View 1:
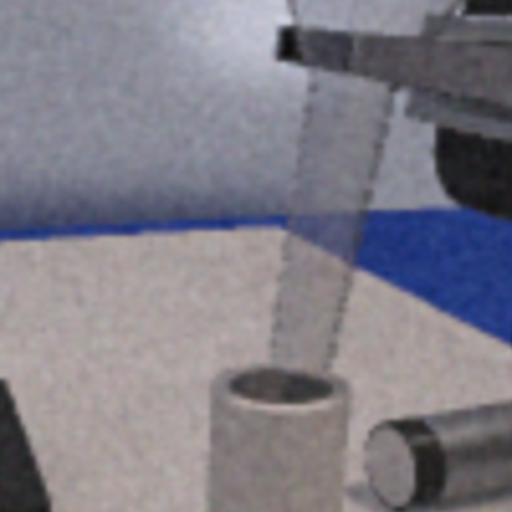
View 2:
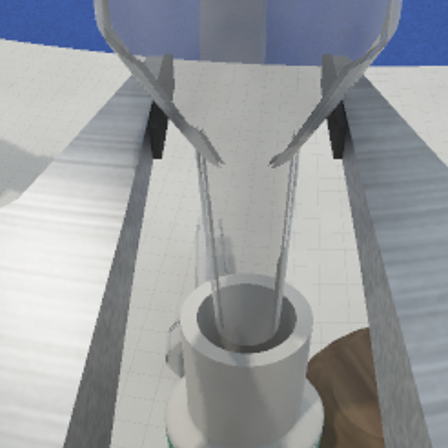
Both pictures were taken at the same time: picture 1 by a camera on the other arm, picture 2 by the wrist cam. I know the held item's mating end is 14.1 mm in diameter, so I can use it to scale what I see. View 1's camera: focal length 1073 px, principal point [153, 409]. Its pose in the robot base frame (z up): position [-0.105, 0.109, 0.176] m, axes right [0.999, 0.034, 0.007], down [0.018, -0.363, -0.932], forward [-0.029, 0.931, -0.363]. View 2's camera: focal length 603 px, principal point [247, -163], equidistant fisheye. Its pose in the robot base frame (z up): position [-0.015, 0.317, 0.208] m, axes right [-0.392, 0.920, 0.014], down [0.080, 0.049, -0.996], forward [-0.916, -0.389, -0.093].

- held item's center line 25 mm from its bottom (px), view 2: [247, 241]
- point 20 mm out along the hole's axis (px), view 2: [248, 246]
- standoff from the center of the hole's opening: 3.1 mm

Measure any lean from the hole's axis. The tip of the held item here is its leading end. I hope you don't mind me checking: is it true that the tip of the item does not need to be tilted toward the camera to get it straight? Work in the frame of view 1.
Yes

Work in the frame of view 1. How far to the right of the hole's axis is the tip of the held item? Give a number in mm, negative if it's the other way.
2.9

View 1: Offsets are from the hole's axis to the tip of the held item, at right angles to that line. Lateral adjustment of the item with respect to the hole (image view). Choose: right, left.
Left
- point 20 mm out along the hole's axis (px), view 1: [286, 275]
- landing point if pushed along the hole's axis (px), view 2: [247, 330]
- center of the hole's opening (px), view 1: [280, 386]
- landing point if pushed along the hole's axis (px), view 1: [297, 383]

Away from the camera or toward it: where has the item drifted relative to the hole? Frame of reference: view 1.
Away from it

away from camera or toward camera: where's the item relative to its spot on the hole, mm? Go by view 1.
away from camera, 1.8 mm
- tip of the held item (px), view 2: [247, 320]
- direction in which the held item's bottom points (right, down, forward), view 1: [-0.14, 0.94, 0.33]
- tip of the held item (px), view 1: [298, 367]
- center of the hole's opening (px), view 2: [246, 317]
